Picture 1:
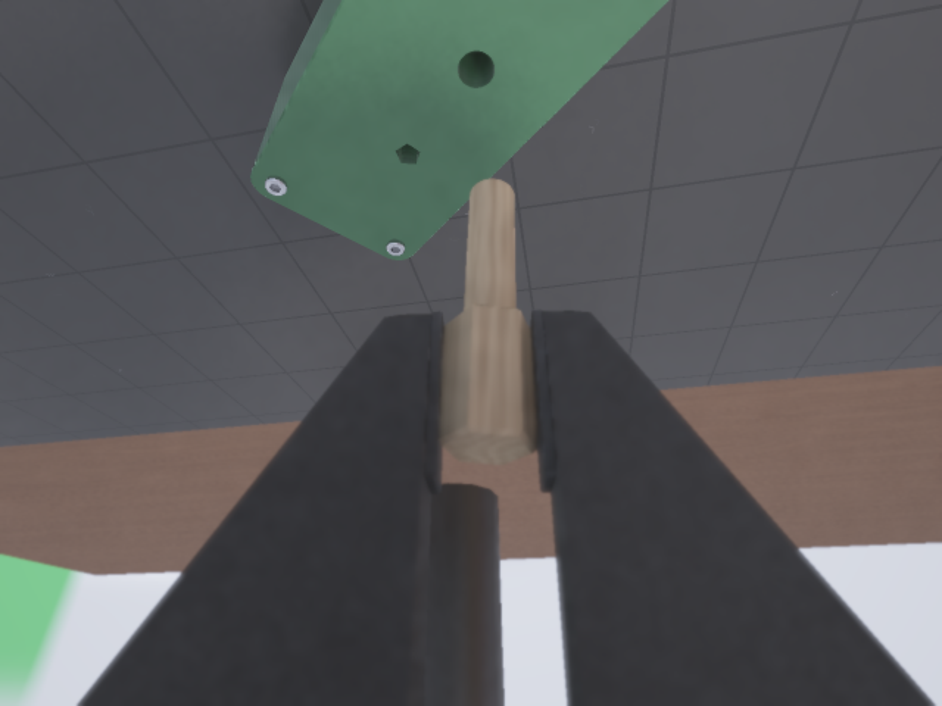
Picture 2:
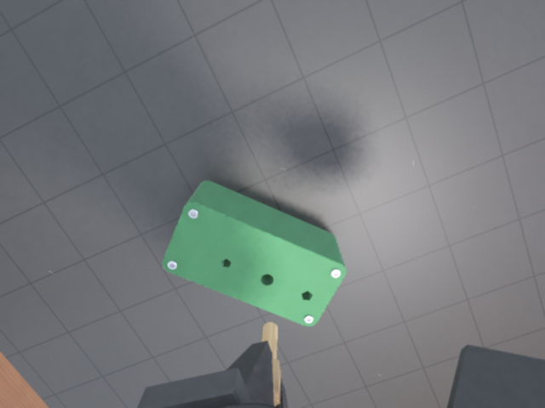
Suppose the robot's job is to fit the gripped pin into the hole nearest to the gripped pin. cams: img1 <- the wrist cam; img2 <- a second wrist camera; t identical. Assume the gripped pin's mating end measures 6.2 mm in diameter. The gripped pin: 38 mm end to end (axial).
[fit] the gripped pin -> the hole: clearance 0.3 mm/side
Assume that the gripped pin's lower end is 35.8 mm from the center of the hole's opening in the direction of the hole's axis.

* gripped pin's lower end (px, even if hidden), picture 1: (492, 192)
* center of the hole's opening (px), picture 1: (476, 70)
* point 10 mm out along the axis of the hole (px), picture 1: (476, 101)
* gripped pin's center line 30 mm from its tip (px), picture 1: (488, 378)
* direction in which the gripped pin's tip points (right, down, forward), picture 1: [0.04, -0.85, 0.53]
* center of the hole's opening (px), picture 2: (267, 279)
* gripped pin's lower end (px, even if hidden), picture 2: (270, 327)
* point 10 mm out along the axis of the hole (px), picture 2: (266, 290)
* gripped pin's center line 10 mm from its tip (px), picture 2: (269, 342)
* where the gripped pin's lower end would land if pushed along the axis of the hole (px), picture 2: (272, 282)
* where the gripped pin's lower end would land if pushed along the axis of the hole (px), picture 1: (487, 57)
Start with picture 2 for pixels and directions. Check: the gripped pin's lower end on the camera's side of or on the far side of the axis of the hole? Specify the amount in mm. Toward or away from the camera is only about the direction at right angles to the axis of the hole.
far side, 1.3 mm
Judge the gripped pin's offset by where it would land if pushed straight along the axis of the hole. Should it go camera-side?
Yes.
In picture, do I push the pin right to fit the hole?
No
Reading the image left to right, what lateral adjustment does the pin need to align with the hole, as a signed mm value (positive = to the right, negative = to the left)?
-2.7 mm
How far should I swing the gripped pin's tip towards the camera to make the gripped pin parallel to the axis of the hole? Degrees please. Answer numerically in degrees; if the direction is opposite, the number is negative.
2
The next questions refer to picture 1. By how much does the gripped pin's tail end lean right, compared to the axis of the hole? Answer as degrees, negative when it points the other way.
-2
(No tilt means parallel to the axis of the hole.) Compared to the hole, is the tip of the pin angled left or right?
Right.
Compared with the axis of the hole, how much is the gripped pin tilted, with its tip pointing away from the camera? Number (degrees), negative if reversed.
-1
